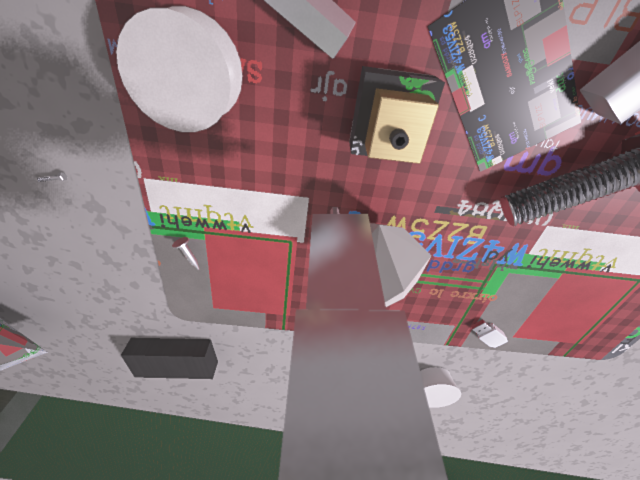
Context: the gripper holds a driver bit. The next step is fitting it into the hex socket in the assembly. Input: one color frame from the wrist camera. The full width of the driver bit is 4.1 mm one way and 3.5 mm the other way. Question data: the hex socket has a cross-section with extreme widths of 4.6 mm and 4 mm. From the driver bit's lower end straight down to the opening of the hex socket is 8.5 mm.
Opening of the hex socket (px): x=400, y=141
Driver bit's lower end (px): x=334, y=210
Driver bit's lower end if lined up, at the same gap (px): x=404, y=148
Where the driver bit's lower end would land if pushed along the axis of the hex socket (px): x=334, y=201

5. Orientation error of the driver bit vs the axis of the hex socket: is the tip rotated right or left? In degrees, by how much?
Hard to tell from this view: probably between 28 degrees left and 6 degrees right. I'd look again from closer, or from another side.

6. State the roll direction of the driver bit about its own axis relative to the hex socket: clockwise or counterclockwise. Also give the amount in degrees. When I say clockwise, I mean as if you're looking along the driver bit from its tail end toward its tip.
7 degrees counterclockwise

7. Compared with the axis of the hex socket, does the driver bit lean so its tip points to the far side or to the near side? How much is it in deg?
Hard to tell from this view: probably between 8 degrees to the near side and 28 degrees to the far side. I'd look again from closer, or from another side.

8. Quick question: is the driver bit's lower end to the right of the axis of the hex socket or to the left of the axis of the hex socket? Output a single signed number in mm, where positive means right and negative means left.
-35.5

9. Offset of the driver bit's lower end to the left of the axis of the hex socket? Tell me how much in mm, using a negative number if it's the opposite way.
35.5

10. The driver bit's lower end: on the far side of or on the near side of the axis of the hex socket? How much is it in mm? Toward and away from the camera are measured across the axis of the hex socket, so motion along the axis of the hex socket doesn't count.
20.8 mm to the far side

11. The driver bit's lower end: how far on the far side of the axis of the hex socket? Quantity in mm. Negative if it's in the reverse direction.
20.8
